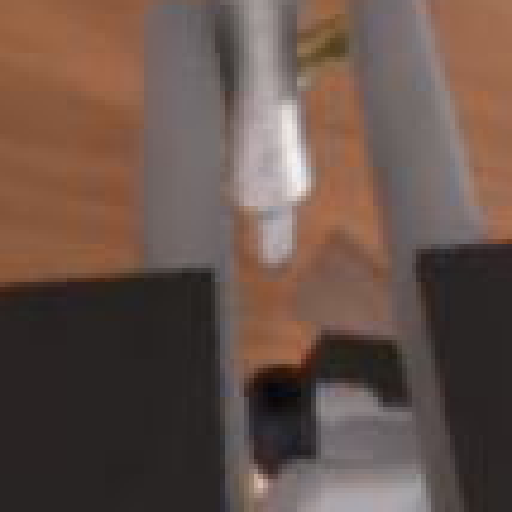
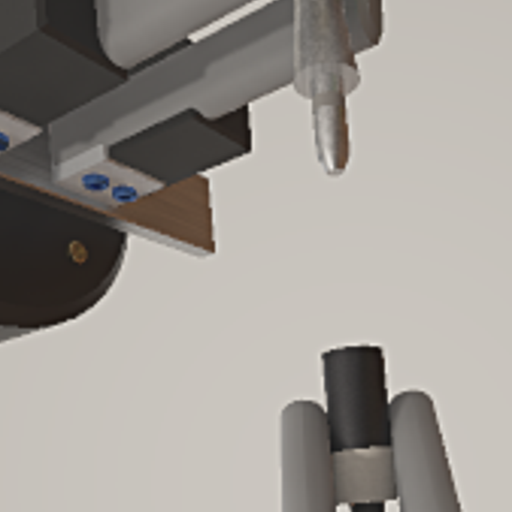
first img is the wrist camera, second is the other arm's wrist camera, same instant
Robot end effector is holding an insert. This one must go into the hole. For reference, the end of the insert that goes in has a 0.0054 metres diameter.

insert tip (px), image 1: (271,257)
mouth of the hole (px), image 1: (280,392)
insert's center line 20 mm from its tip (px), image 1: (263,139)
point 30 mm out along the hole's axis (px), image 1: (271,252)
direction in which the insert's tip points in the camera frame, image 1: [0.03, 0.71, 0.70]
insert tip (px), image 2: (335,172)
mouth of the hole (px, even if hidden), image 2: (352,352)
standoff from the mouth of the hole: 29 mm
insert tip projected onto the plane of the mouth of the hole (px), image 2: (352,352)
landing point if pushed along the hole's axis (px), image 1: (280,392)
